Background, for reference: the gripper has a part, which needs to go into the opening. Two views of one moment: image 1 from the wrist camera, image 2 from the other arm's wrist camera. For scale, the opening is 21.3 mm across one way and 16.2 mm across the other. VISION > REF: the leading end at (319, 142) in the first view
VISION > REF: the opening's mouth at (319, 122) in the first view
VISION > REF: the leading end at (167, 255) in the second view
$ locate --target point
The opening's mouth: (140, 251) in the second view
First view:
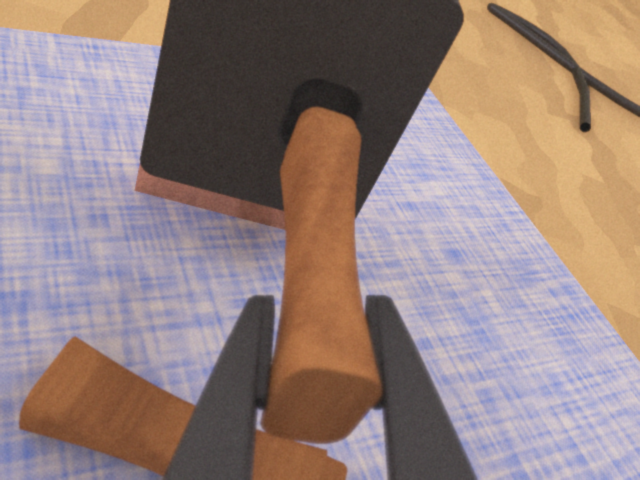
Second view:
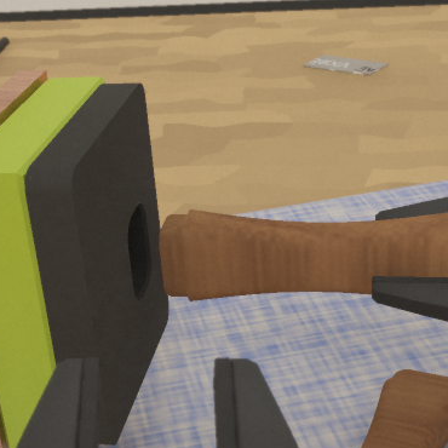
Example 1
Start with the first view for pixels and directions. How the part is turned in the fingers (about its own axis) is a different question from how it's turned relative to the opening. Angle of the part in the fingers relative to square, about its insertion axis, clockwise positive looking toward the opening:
+20°

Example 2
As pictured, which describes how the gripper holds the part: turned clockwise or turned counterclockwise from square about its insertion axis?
It's held turned clockwise from square.

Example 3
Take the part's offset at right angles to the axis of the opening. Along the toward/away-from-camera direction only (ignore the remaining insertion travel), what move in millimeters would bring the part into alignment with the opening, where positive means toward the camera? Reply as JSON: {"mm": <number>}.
{"mm": 1.1}

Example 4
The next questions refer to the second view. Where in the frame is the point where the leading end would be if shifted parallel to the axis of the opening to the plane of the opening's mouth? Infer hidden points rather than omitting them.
(140, 254)

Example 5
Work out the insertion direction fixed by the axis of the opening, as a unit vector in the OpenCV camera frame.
[-0.97, -0.02, 0.25]

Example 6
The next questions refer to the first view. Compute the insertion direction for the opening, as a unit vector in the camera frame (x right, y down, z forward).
[0.00, -0.70, 0.71]

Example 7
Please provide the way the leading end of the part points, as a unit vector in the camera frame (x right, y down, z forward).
[0.00, -0.70, 0.71]

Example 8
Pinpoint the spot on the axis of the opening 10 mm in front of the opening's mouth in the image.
(319, 146)

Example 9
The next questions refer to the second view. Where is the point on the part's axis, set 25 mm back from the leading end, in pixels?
(268, 256)

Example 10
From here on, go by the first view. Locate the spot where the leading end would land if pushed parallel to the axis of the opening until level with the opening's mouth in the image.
(319, 125)

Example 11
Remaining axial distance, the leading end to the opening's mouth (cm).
0.69 cm

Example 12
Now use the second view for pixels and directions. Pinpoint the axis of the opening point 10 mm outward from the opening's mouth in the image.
(179, 252)

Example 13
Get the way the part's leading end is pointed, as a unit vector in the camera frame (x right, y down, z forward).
[-0.97, -0.02, 0.25]

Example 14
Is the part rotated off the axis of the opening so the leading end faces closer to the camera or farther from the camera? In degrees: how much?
0°
